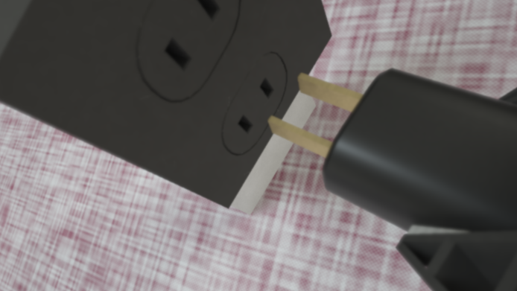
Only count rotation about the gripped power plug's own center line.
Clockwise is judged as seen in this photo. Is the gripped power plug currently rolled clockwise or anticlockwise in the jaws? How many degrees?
10 degrees anticlockwise
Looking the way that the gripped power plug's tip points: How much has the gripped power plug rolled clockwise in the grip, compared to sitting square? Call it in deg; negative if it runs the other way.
-10
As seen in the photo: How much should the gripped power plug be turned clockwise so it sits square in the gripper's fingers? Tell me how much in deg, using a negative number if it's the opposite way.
10
